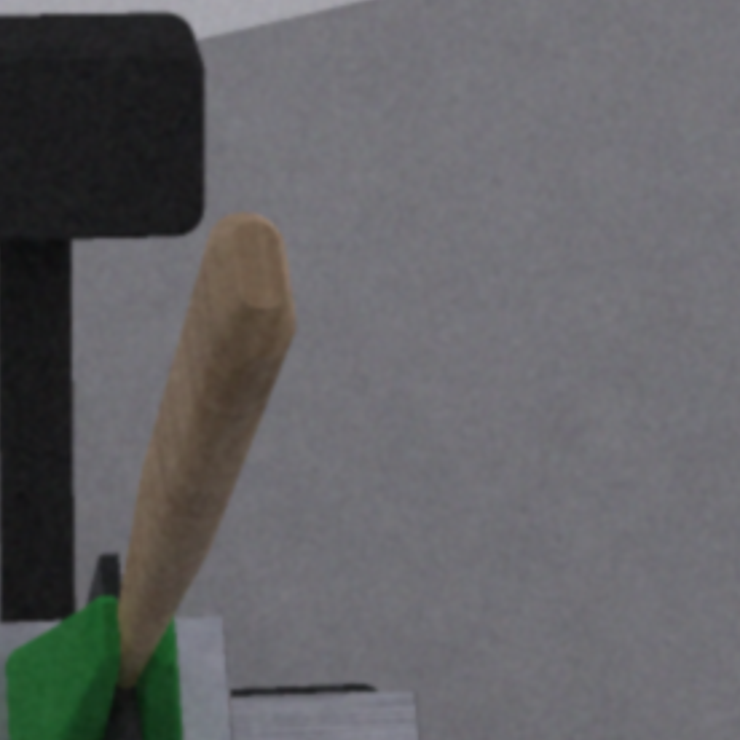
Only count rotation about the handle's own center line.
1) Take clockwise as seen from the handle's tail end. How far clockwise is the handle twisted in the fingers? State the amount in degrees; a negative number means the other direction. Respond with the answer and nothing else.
4
